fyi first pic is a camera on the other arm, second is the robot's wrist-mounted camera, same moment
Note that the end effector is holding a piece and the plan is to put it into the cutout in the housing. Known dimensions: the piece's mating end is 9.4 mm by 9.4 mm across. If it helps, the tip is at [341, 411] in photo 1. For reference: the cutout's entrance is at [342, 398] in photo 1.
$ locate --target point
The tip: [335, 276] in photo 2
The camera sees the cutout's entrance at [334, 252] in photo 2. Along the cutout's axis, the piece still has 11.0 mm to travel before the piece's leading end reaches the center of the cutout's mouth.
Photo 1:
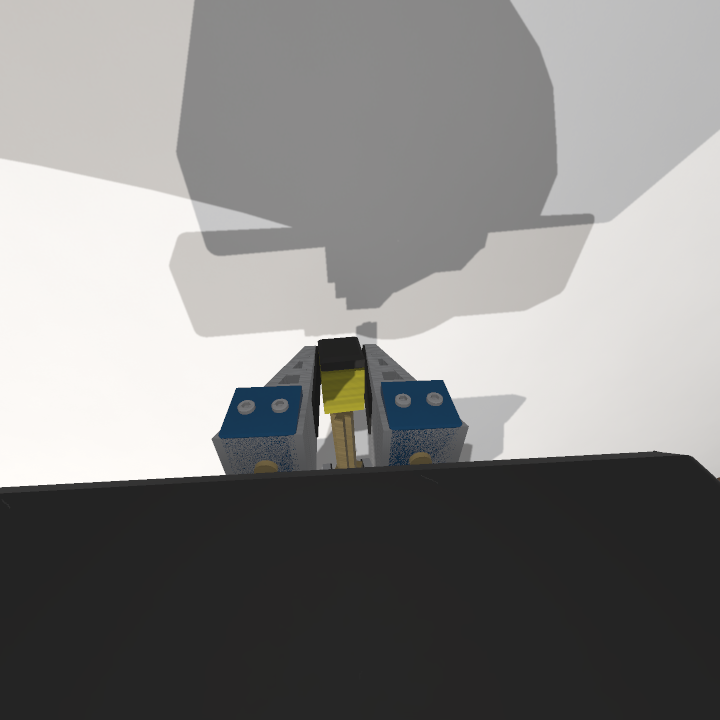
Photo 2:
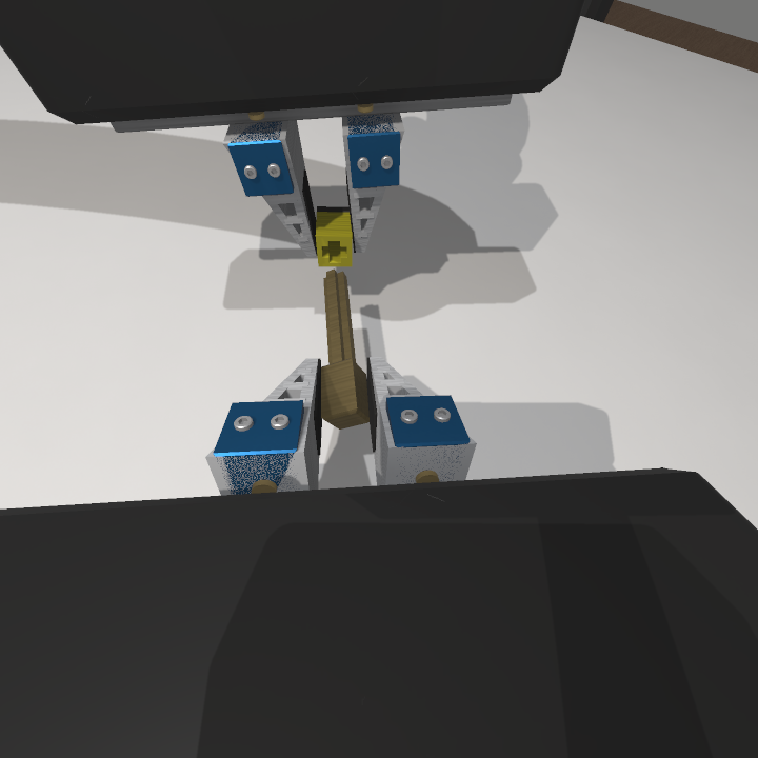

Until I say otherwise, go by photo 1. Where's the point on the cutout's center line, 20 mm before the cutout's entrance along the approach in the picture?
[343, 433]
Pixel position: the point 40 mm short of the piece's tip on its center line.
[346, 462]
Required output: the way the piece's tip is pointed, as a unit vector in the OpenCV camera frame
[-0.03, -0.76, -0.65]
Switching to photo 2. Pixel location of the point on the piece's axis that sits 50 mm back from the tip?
[343, 377]
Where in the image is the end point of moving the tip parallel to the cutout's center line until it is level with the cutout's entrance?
[334, 260]
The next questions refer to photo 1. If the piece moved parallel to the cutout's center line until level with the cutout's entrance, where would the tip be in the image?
[340, 391]
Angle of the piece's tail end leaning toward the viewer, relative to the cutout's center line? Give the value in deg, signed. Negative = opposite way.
-7
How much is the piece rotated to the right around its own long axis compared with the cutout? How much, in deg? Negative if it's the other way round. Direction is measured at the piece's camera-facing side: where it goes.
-24
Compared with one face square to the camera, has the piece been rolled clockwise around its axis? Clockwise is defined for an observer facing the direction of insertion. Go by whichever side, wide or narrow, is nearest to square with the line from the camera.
no
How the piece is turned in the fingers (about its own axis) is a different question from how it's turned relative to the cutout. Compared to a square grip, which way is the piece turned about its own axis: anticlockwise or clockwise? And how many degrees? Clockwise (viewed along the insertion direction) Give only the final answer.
anticlockwise, 24°
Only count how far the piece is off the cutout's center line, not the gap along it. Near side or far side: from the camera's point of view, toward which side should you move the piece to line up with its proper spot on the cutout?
Near side
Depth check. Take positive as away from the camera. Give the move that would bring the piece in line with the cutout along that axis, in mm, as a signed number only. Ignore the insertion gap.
-4
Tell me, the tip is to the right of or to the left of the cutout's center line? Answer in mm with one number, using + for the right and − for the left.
0
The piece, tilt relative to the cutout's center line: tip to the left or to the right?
left
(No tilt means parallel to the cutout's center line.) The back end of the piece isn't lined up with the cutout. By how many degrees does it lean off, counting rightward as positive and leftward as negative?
+2°
